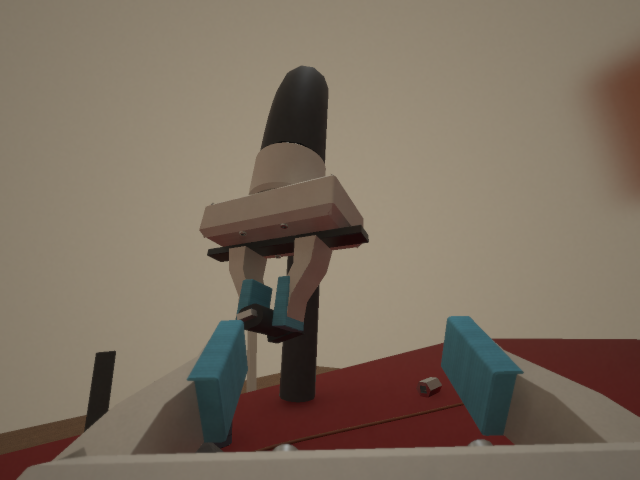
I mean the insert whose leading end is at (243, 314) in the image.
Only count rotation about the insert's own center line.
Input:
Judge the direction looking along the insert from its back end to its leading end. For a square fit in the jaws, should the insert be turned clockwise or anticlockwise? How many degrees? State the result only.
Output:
anticlockwise, 19°

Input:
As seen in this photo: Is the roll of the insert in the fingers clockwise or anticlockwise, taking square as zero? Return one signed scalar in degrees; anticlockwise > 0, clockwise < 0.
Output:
19

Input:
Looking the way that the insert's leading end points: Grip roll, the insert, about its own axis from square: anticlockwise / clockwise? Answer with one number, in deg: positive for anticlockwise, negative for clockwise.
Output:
-19

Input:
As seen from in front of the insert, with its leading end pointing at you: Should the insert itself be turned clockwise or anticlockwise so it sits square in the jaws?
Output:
clockwise
